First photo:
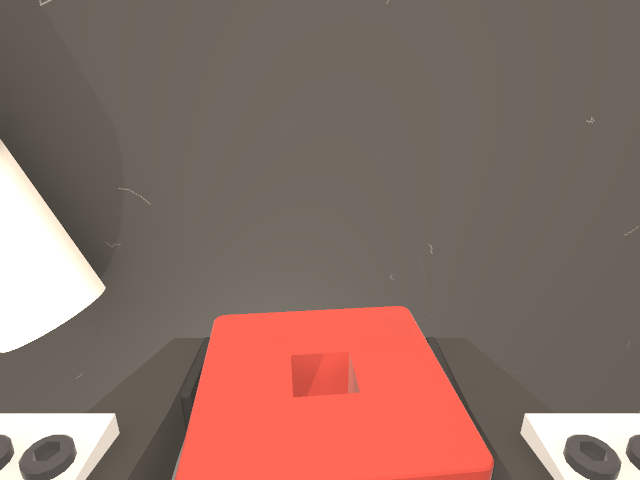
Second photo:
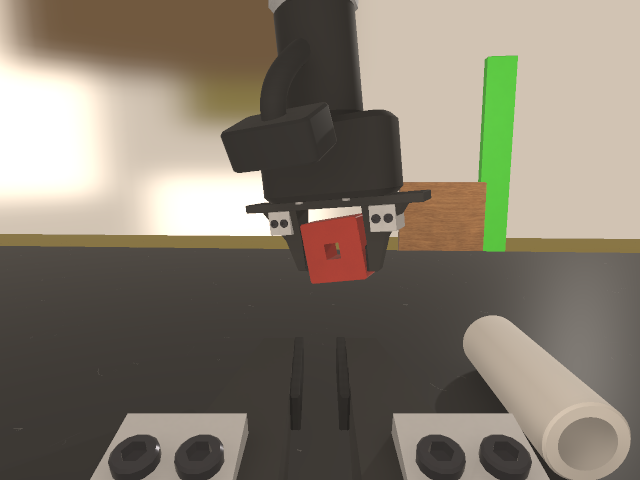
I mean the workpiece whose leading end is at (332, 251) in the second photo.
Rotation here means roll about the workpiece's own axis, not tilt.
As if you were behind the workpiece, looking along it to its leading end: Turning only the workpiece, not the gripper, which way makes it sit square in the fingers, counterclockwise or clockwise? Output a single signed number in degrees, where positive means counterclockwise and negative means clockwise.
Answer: 6
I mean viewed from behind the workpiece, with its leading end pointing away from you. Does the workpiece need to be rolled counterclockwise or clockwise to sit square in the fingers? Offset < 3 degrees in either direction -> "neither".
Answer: counterclockwise
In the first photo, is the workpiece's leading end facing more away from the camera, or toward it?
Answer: toward
